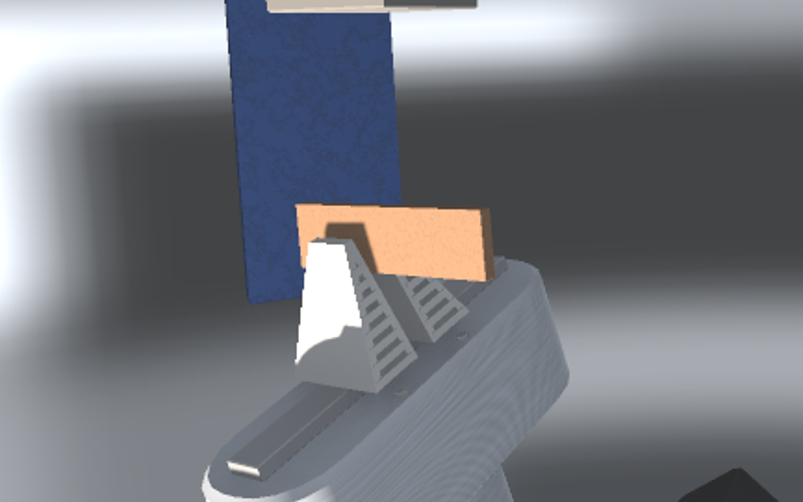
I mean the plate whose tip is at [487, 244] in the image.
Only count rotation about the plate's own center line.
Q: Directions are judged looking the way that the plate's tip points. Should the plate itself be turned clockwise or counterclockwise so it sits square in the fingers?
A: Clockwise
